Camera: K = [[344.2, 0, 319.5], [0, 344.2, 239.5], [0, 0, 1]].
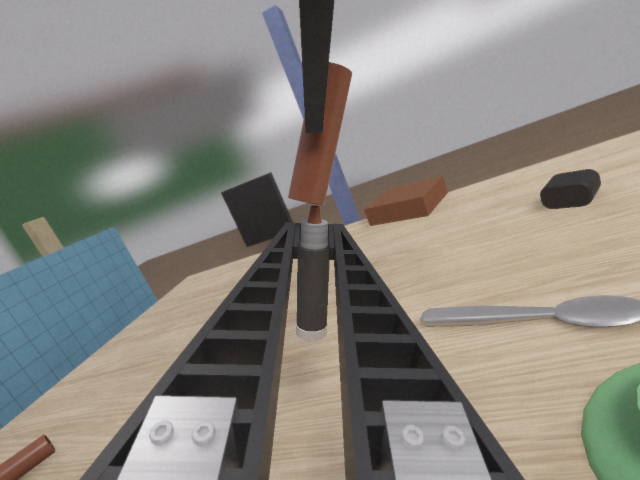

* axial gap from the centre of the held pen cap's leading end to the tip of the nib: 2.1 mm
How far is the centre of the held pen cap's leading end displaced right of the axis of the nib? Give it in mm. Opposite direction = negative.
-4.1
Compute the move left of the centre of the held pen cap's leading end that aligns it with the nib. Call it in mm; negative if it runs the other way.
-4.1
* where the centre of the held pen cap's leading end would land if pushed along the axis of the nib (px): [305, 206]
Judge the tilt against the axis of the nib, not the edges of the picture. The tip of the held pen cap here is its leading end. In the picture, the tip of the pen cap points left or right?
left
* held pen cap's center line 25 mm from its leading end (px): [317, 144]
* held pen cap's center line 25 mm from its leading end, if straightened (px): [307, 143]
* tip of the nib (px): [315, 206]
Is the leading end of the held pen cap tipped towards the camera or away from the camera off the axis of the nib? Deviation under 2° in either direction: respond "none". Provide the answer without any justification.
towards
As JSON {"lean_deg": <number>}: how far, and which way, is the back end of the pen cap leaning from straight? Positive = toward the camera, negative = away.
{"lean_deg": -9.9}
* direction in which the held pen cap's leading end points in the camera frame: [-0.21, 0.97, 0.14]
